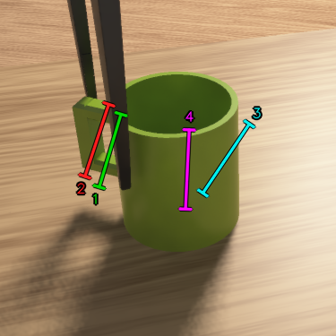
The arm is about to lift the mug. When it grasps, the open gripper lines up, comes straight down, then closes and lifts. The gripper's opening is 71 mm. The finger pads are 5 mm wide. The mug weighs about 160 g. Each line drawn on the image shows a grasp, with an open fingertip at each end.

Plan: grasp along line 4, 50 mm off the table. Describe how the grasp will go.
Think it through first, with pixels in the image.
Open fingertips: [189, 129] and [185, 209]
Way in: clear.
The fingers overlap it by 25 mm from their tips.
Width at the pads: 5 mm
Once gripped, the pads press on it head-on.
Weight: about 160 g
Center of mass: [168, 165], 37 mm horizontally from the middle of where it's gripped
The pads can hold that.
Answer: It's held firmly, and lifts cleanly.
